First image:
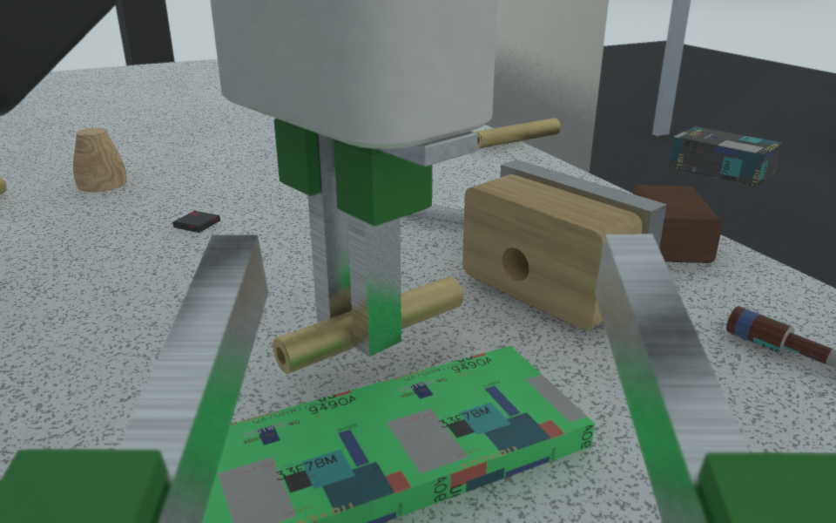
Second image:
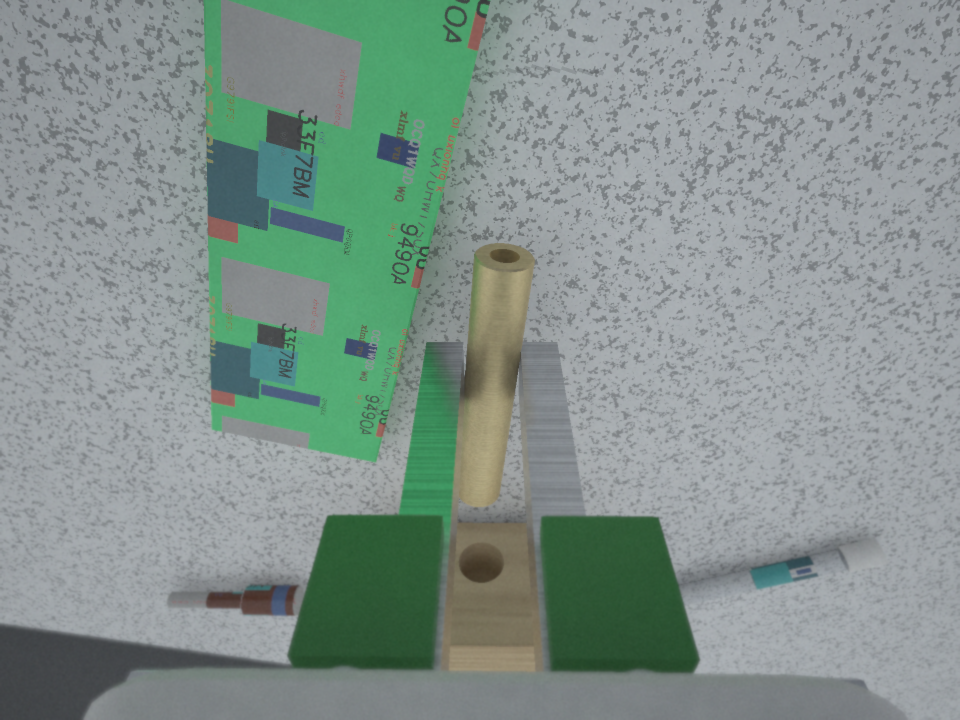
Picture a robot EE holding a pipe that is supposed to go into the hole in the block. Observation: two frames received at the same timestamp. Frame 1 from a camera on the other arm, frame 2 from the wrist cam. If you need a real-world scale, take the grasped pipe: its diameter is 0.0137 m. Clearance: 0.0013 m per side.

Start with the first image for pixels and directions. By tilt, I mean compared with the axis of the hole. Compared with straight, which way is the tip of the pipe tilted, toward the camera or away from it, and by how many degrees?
Toward the camera, 4°
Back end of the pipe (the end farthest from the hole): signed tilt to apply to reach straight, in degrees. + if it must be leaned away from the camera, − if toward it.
-4°
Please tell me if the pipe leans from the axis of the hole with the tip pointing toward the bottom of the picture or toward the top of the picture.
Down
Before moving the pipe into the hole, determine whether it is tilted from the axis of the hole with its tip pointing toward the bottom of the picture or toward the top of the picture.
Down
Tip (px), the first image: (452, 291)
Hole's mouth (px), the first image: (515, 264)
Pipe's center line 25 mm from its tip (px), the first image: (405, 309)
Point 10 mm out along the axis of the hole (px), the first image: (500, 271)
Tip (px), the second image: (478, 489)
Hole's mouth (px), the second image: (481, 562)
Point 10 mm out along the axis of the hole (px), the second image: (481, 545)
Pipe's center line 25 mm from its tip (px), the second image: (484, 432)
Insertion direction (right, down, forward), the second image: [0.01, 0.80, 0.60]
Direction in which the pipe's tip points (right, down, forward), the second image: [-0.08, 0.79, 0.61]
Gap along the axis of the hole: 41 mm
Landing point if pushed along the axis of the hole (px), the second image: (480, 564)
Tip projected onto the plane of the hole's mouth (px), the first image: (516, 263)
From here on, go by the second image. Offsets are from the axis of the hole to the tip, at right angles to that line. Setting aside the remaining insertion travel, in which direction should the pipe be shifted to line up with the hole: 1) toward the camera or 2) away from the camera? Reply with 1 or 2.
2
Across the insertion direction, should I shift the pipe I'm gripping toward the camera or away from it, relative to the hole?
I should shift it away from the camera.
